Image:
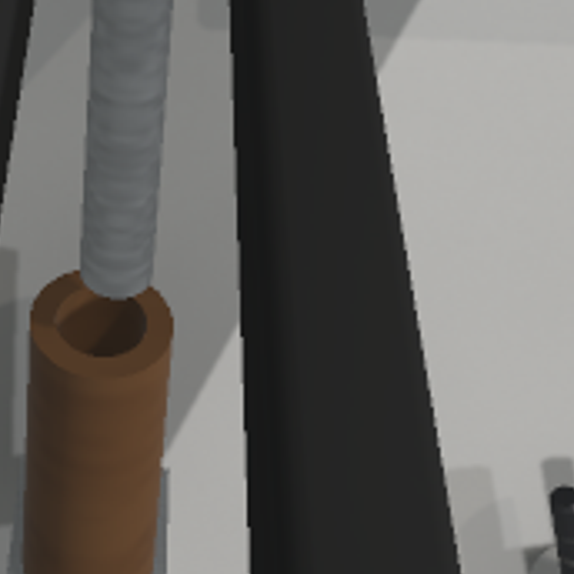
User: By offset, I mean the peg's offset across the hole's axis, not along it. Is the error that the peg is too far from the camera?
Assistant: No

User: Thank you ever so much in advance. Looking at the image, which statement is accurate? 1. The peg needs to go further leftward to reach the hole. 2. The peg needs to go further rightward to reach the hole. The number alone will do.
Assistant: 1

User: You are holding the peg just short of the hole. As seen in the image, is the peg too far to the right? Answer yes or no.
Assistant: Yes

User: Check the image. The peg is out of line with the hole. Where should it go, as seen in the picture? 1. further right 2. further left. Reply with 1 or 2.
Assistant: 2
